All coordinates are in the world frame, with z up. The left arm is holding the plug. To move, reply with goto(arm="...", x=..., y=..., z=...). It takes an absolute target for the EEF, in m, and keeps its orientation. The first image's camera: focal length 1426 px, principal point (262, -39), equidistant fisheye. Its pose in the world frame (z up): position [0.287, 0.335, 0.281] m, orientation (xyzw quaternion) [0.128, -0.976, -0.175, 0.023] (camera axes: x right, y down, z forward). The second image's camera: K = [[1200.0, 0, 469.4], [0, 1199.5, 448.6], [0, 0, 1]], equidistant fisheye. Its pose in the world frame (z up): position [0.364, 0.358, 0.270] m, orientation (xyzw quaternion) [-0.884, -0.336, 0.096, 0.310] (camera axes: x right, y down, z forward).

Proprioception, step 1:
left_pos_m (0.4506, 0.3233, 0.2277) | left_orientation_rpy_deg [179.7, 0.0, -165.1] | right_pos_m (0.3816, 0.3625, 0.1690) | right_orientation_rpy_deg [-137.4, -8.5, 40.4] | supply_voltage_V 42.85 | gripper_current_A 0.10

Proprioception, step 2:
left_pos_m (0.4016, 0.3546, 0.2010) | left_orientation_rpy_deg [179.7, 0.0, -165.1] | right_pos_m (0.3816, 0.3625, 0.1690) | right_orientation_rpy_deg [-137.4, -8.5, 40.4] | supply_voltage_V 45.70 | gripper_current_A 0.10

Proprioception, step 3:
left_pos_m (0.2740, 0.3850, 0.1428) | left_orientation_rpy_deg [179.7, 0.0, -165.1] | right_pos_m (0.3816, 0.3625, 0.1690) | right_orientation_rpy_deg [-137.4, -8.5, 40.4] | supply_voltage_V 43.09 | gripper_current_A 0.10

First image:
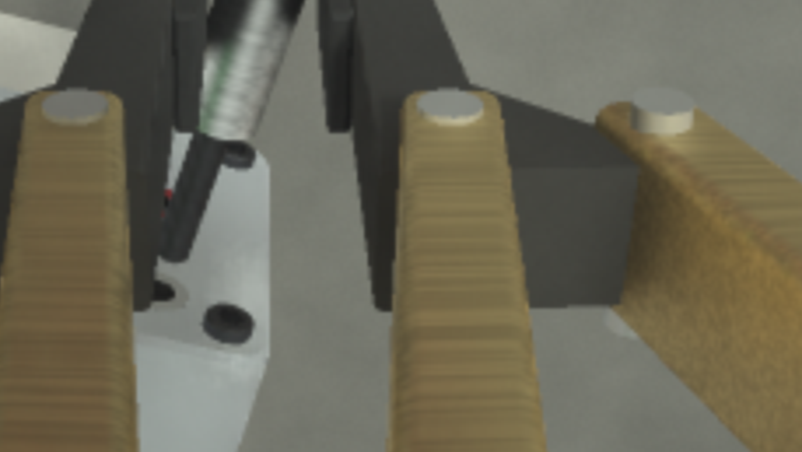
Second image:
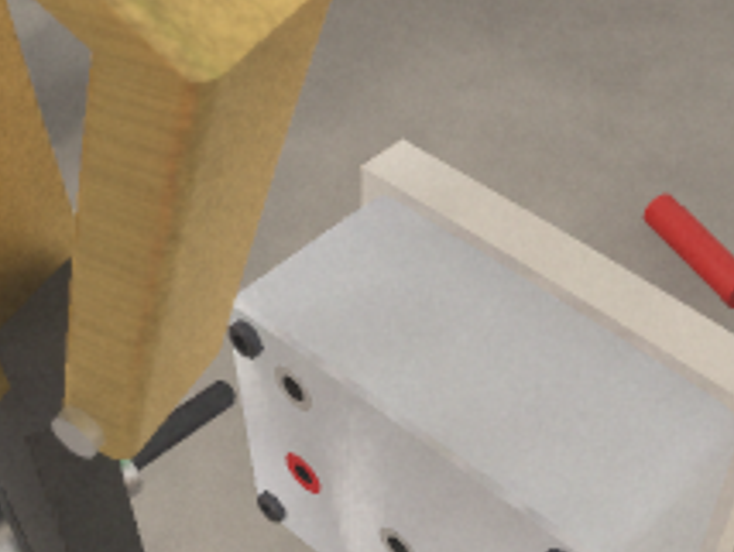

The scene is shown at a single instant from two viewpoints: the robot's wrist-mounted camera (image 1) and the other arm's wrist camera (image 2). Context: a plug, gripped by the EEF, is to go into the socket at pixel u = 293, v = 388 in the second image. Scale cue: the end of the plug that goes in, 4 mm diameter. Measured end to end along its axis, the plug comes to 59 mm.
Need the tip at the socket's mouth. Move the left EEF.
goto(arm="left", x=0.2736, y=0.3964, z=0.1330)

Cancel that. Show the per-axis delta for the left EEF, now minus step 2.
(-0.1276, 0.0304, -0.0582)

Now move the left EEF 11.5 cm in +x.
goto(arm="left", x=0.3890, y=0.3850, z=0.1428)

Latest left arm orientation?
[179.7, 0.0, -165.1]
